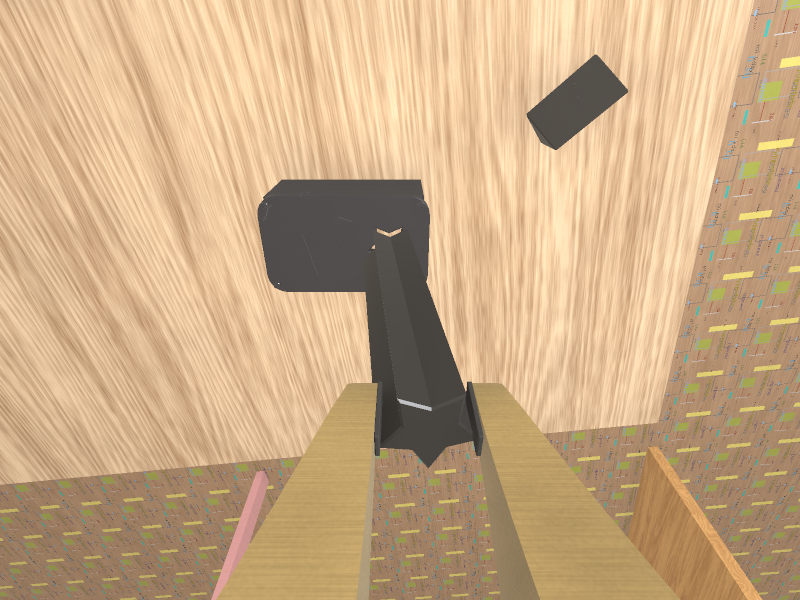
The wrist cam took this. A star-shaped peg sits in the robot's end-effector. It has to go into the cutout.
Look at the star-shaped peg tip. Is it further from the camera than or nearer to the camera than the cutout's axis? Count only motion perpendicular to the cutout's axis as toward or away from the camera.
nearer
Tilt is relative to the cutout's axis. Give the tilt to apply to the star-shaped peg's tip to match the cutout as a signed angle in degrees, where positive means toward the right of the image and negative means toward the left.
+6°
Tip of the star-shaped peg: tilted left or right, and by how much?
Left by 6°
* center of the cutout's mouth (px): (389,245)
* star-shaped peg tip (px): (390,251)
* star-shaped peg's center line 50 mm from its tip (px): (403,308)
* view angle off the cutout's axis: 22 deg
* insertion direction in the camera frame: [0.00, -0.48, 0.87]
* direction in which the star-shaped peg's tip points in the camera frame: [-0.11, -0.49, 0.87]
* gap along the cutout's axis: 66 mm
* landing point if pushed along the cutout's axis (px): (392,207)
